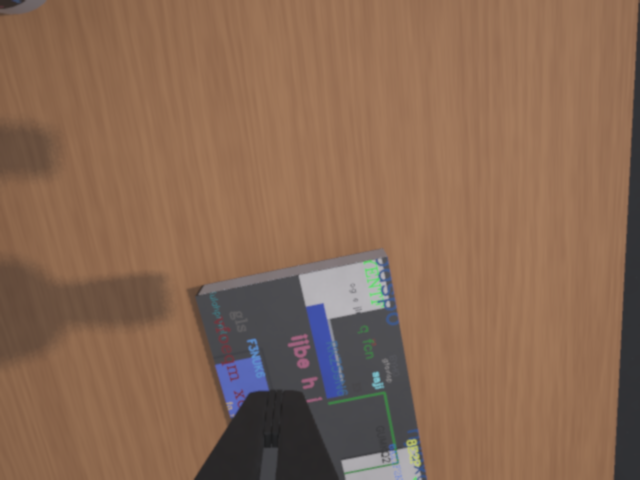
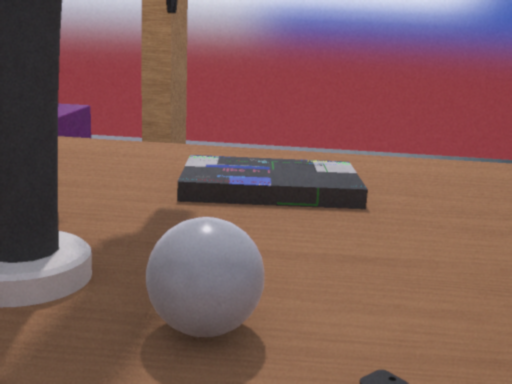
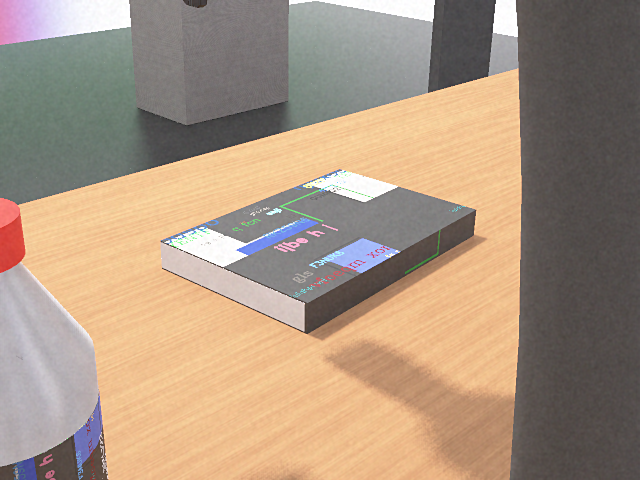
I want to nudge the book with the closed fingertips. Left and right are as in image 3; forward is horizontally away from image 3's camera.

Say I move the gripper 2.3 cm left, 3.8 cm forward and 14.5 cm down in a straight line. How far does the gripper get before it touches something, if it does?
All the way
